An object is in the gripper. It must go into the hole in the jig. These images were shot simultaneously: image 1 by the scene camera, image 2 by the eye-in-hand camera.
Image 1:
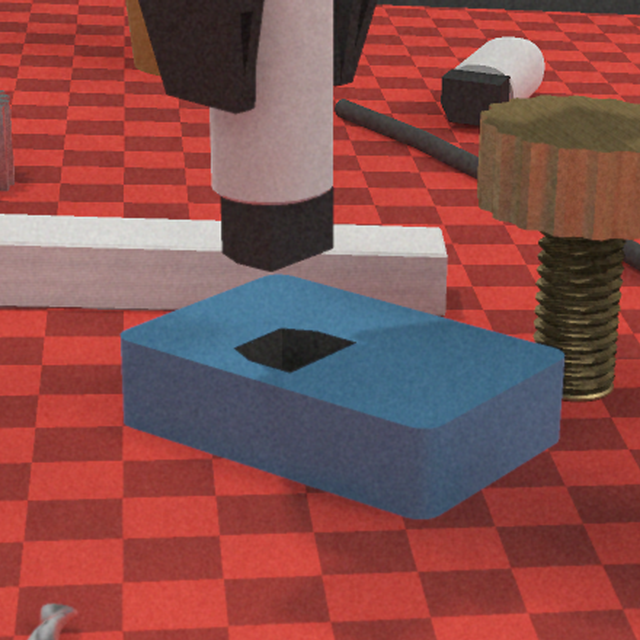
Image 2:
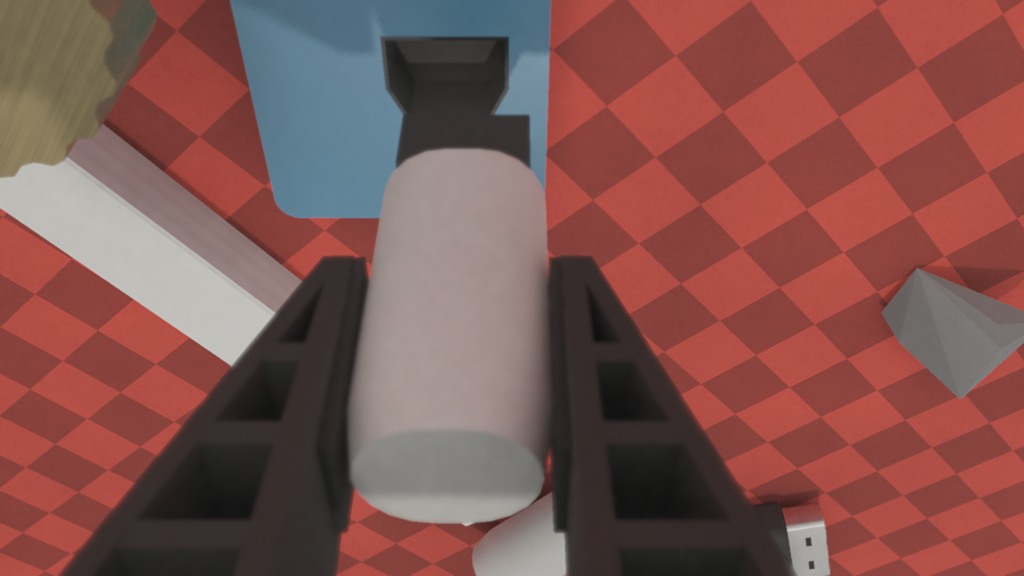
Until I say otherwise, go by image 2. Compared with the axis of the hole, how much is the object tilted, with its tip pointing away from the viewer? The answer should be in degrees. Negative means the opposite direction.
-1

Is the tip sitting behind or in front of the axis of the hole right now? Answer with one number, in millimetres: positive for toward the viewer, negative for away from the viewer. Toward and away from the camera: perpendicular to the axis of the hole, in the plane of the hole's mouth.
0

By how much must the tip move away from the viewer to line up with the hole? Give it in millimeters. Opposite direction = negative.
0

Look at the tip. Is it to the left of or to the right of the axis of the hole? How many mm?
Right, 4 mm

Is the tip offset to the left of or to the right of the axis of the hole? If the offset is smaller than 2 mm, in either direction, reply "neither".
Right
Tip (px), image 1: [273, 253]
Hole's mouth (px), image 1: [290, 347]
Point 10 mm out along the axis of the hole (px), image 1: [290, 290]
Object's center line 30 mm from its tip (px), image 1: [271, 66]
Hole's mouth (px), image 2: [446, 80]
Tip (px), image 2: [468, 151]
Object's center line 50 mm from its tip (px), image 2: [448, 467]
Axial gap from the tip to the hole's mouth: 17 mm
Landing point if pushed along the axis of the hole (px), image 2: [472, 83]
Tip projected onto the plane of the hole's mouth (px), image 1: [274, 353]

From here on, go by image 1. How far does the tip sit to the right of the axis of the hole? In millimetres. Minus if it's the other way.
-3

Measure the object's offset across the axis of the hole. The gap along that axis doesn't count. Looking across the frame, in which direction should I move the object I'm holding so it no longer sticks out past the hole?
To the right.
